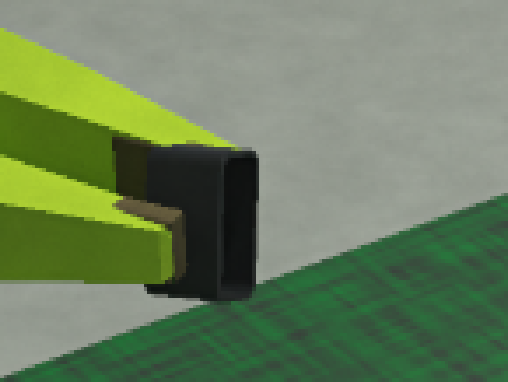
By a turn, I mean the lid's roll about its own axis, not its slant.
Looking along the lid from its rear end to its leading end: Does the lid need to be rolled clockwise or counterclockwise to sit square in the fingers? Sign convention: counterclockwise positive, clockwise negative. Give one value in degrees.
-23.1

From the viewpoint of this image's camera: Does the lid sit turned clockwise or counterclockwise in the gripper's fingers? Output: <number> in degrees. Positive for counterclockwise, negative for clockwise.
-23.1

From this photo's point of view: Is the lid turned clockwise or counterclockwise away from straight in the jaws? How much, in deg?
23.1 degrees clockwise

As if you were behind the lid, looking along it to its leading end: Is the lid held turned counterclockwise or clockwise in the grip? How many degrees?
23.1 degrees counterclockwise
